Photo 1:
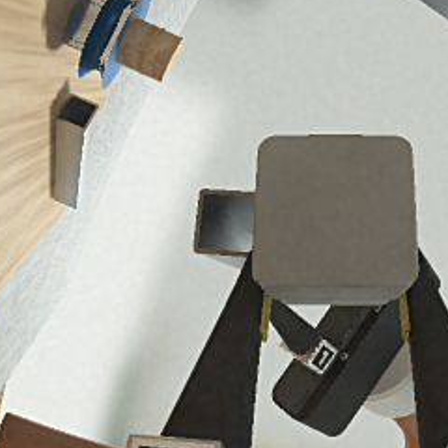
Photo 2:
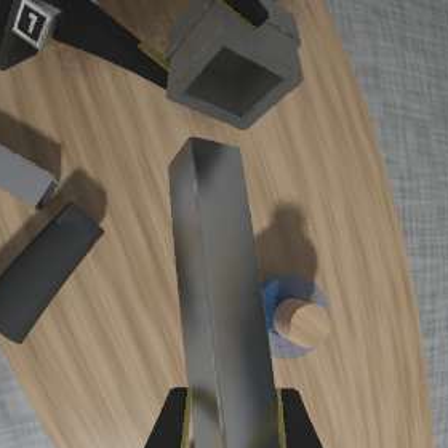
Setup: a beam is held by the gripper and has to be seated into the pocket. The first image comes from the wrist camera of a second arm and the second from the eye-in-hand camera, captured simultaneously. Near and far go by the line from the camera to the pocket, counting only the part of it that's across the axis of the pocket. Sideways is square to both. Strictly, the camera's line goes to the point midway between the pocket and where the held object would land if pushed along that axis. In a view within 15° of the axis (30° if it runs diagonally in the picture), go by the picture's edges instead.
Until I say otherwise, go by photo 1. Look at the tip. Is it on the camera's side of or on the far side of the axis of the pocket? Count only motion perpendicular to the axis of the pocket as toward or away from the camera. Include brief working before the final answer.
Photo 1: tip at [227, 222], pocket at [335, 251]
Photo 2: tip at [203, 157], pocket at [233, 86]
Let g be the gap along the axis, d the offset away from photo 1's camera, and s the offset to the right in photo 1
s ≈ -25.9 mm
In photo 1 it looks -8.7 mm out along the axis: 0.23 g - 0.89 d - 0.39 s = -8.7
In photo 2 it looks 26.3 mm out along the axis: 0.63 g + 0.67 d - 0.4 s = 26.3
Solving: g = 2.2 mm, d = 21.7 mm
So: far side

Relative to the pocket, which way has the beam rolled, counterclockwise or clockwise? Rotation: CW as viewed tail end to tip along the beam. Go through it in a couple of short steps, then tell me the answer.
Across its tip, its midline runs from [223, 255] to [230, 190]
Matched to the pocket, that would run from [226, 255] to [228, 190]
So it's rolled about 4° counterclockwise
So: counterclockwise

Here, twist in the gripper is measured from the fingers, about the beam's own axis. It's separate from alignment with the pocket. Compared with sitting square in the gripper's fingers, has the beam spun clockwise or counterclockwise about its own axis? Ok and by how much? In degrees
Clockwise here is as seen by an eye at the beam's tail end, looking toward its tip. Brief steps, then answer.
Across its tip, its midline runs from [223, 255] to [230, 190]
Square in the fingers, that would run from [208, 249] to [246, 195]
So it's rolled about 31° clockwise
So: clockwise, 31 degrees

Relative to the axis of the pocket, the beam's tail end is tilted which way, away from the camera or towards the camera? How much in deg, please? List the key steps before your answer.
Tip at [227, 222]
30 mm back along its center line: [245, 236]
If it were straight, that would be at [245, 246]
The difference has a component of 9.6 px away from the camera
At about 2.64 px/mm, that's 9.6 / 2.64 = 3.6 mm
Its tail end leans asin(3.6 / 30) = 7° that way, so its tip points towards the camera
So: away, 7 degrees
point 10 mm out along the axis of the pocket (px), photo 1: [335, 259]
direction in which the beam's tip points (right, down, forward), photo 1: [0.01, -0.09, -1.00]
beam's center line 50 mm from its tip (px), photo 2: [218, 284]
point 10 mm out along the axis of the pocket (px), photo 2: [233, 106]
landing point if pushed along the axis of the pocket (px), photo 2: [203, 153]
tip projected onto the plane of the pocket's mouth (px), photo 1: [225, 220]

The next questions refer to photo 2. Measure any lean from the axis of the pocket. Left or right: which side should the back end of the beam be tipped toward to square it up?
Left

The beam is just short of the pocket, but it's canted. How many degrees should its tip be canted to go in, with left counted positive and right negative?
-6°
